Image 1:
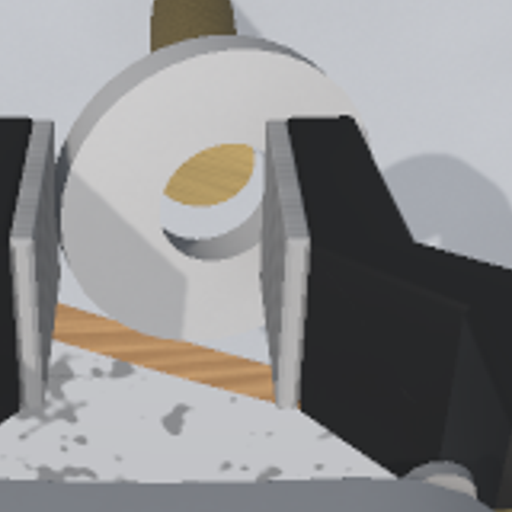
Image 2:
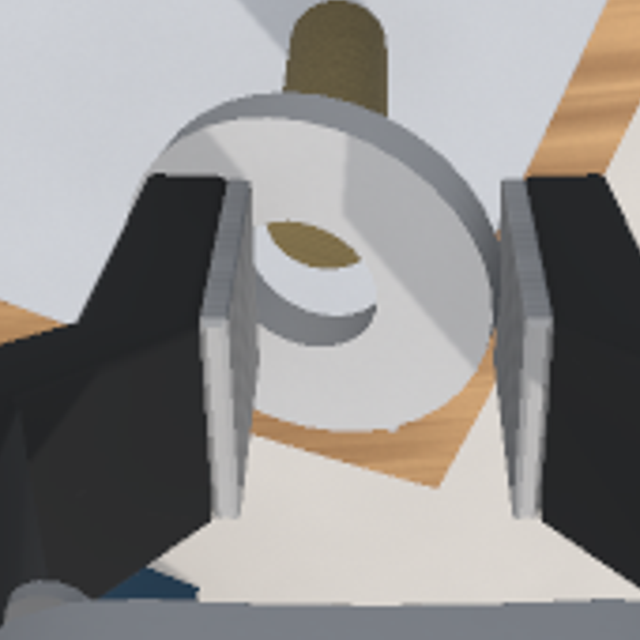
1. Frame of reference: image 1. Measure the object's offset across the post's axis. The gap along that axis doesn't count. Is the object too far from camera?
No

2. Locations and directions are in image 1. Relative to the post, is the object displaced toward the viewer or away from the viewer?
Toward the viewer

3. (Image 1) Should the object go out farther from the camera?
Yes

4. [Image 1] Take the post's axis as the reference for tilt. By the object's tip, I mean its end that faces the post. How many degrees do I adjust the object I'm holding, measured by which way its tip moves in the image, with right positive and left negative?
17°

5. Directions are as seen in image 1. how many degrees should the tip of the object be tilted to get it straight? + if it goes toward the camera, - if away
+3°

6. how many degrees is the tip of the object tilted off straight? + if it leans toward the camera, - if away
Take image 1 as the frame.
-3°
